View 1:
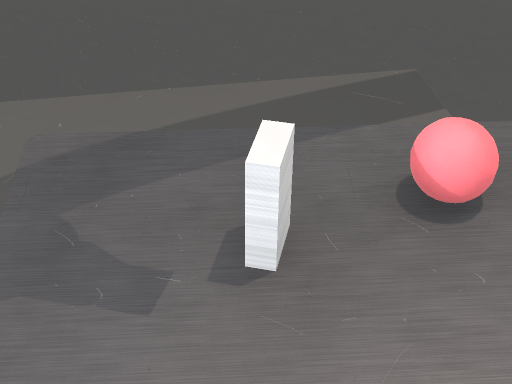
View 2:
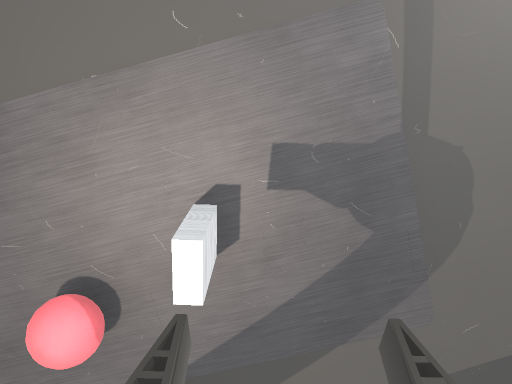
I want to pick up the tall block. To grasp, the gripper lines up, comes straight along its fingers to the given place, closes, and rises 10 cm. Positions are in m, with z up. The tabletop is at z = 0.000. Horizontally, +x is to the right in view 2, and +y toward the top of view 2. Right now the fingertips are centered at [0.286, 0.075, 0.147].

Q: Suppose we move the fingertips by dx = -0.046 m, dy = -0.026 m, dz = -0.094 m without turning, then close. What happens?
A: It's held firmly, and lifts cleanly.

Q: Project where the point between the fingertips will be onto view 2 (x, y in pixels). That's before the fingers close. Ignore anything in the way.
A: [197, 270]

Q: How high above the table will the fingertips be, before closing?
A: 0.052 m

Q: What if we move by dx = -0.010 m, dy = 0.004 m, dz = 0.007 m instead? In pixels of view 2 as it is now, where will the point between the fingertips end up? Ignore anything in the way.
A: [255, 334]

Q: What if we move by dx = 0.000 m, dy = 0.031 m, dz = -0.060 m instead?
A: [278, 193]

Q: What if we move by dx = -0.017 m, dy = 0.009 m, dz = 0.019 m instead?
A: [227, 347]

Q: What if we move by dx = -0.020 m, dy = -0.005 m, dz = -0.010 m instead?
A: [228, 326]
